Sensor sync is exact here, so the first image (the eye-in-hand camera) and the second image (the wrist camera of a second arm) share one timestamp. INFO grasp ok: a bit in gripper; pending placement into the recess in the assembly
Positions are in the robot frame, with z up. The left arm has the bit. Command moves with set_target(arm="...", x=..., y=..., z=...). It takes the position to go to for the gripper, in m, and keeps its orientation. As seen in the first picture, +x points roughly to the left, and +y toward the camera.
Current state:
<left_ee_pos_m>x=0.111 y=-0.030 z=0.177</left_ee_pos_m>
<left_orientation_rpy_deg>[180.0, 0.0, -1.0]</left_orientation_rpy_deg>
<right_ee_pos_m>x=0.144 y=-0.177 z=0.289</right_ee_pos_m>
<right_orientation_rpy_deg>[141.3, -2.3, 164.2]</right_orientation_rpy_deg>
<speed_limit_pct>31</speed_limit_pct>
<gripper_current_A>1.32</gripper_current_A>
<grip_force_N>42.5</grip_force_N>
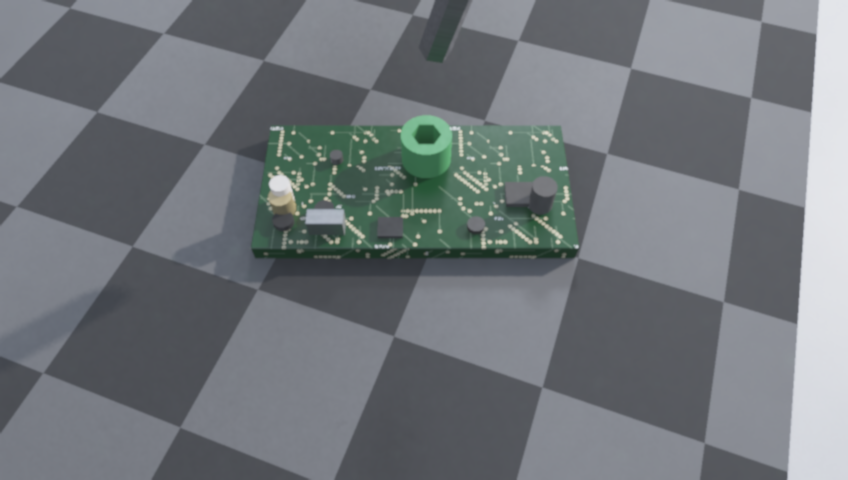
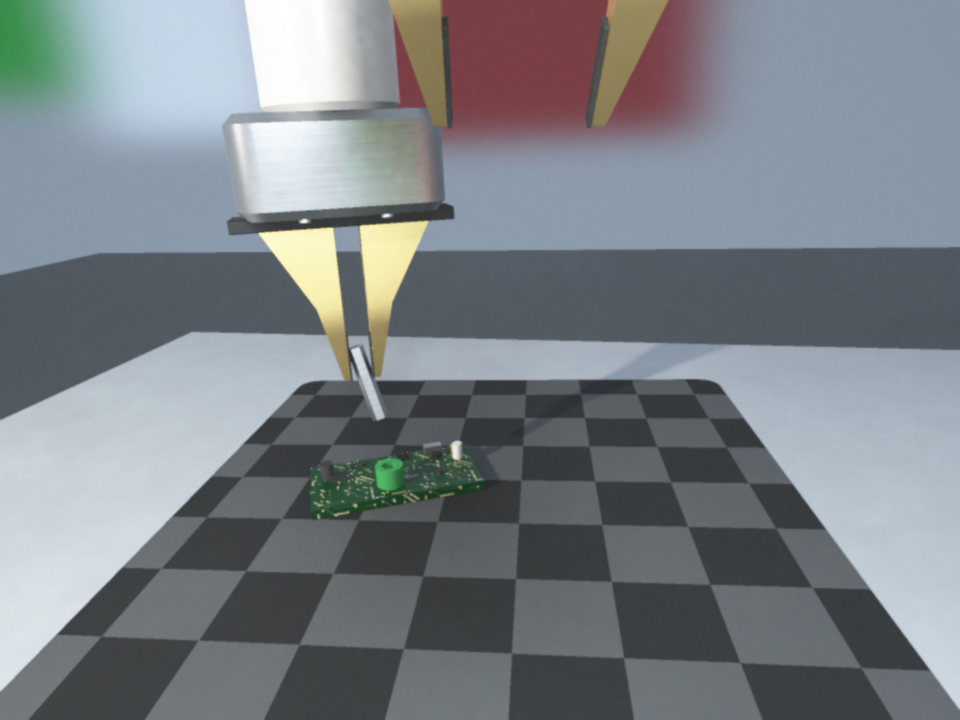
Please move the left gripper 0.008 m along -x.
set_target(arm="left", x=0.103, y=-0.030, z=0.177)
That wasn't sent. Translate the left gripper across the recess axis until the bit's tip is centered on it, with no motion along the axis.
set_target(arm="left", x=0.113, y=-0.028, z=0.177)
